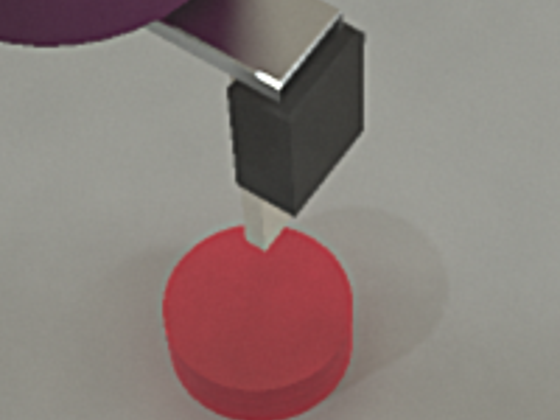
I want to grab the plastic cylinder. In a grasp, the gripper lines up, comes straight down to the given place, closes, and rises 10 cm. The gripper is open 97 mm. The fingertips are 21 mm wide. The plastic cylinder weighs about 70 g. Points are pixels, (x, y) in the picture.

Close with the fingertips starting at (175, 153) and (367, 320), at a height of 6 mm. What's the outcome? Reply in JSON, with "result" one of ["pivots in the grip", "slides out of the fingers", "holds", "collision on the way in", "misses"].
{"result": "collision on the way in"}
